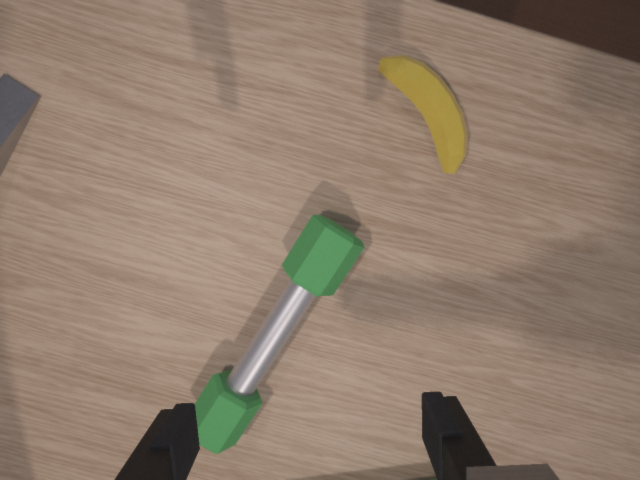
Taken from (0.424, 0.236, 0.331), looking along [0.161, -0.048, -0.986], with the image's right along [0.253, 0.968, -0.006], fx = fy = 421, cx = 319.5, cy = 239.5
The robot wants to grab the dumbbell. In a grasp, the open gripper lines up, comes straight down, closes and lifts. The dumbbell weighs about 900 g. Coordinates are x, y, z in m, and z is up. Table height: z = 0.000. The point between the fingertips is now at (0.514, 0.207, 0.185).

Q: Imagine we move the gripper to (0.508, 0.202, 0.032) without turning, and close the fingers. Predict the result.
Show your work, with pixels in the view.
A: Open fingertips: (249, 295) and (364, 289)
Their height above the table: 0.032 m
Way in: clear.
The fingers overlap it by 0.008 m from their tips.
They meet a corner or a slope.
That's too steep for friction to hold.
Answer: It slips out of the fingers as they lift.

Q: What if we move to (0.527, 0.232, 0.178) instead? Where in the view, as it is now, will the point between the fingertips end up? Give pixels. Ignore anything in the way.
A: (378, 425)

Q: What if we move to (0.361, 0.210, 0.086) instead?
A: (249, 68)
